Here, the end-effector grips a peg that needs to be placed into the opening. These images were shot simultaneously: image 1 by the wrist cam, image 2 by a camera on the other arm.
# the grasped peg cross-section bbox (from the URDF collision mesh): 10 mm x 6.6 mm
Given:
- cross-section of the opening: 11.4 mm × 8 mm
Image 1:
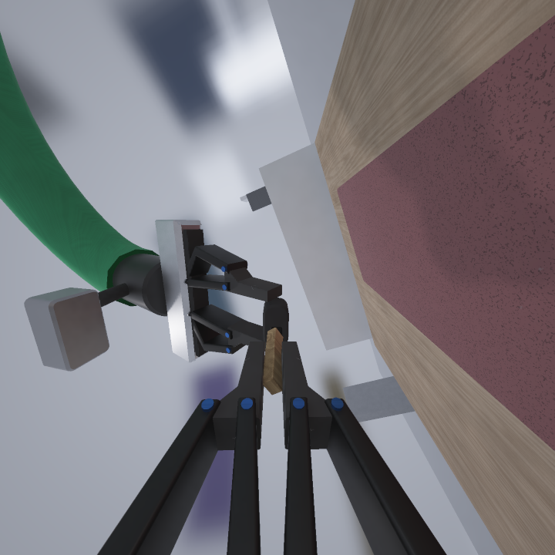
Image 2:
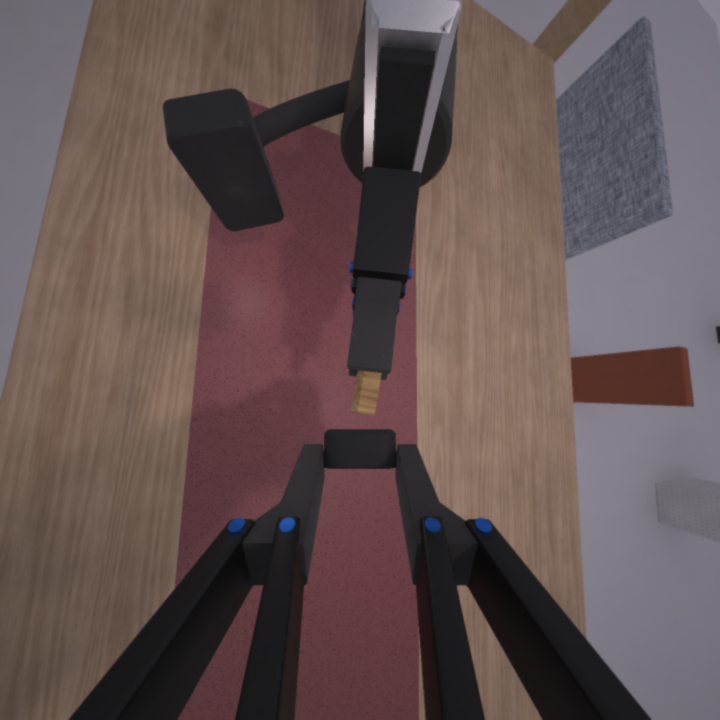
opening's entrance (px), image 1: [276, 334]
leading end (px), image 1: [275, 334]
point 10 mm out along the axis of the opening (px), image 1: [276, 342]
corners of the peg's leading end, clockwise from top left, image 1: [267, 330], [275, 326], [283, 337], [275, 341]
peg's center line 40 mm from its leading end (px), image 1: [272, 386]
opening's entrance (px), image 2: [372, 429]
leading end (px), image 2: [362, 413]
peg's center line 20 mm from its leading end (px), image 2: [369, 372]
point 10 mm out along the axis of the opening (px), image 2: [371, 407]
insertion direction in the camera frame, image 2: [0.00, 0.97, -0.23]
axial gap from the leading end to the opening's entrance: 7.3 mm
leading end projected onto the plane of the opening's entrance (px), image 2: [362, 429]
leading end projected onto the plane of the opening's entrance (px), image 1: [275, 328]
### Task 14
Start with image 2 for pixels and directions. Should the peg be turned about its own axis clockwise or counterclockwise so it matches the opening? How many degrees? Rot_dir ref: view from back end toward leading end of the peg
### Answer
clockwise, 32 degrees
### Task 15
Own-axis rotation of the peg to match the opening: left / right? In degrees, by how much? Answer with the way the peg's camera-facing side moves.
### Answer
left, 32 degrees
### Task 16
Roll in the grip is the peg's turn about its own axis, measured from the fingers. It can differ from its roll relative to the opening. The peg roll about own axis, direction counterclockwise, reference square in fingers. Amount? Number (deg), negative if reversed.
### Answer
32
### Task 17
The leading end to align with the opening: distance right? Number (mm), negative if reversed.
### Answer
4.5
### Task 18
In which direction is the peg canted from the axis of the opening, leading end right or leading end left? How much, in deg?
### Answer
left, 10 degrees
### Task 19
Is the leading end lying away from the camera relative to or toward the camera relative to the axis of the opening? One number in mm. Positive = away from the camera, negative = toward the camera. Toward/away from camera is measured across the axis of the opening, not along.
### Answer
-1.1
